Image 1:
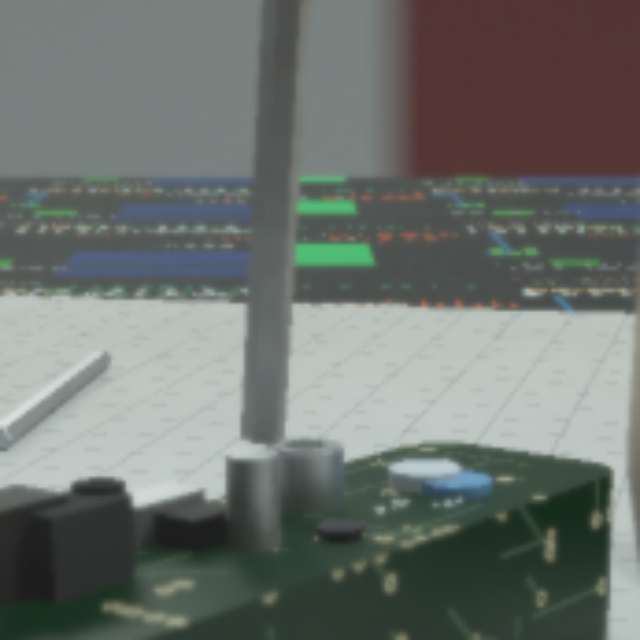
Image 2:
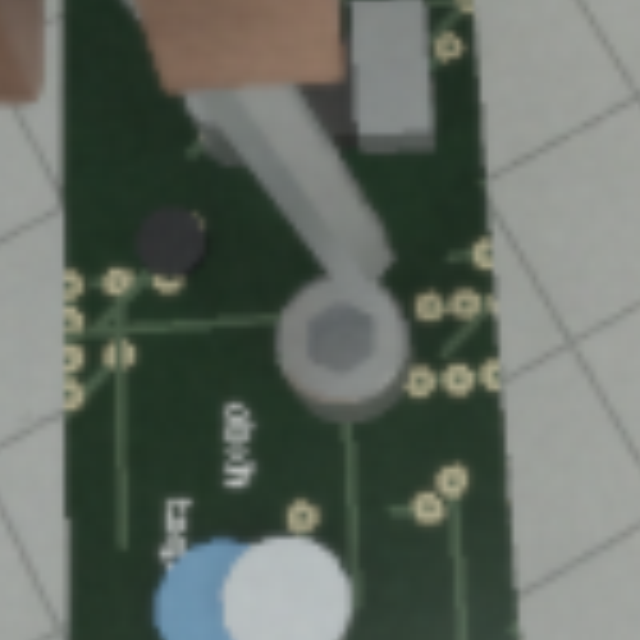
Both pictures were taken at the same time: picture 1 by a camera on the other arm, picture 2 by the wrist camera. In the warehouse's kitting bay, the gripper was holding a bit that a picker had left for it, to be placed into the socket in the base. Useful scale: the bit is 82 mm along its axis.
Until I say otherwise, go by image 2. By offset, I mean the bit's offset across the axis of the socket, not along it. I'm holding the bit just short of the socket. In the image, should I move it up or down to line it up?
down
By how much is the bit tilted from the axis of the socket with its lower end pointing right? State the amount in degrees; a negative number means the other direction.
5.2
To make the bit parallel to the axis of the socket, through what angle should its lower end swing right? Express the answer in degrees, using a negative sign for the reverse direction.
-5.2
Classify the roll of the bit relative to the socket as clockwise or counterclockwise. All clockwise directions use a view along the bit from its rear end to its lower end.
Counterclockwise
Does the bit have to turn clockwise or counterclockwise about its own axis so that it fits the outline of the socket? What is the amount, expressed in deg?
Clockwise, 16.3°
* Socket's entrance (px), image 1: (304, 444)
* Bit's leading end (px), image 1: (262, 440)
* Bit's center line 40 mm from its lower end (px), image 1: (284, 26)
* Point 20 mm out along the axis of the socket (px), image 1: (300, 246)
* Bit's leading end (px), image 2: (359, 255)
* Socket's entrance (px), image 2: (341, 337)
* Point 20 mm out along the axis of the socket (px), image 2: (312, 255)
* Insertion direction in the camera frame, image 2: [0.02, 0.37, 0.93]
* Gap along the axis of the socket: 1.0 mm
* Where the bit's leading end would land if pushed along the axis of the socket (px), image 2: (361, 259)
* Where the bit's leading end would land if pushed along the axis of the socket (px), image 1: (262, 450)
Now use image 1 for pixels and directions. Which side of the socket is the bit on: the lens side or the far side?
the lens side
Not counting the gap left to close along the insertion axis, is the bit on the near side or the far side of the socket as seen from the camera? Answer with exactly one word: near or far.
near
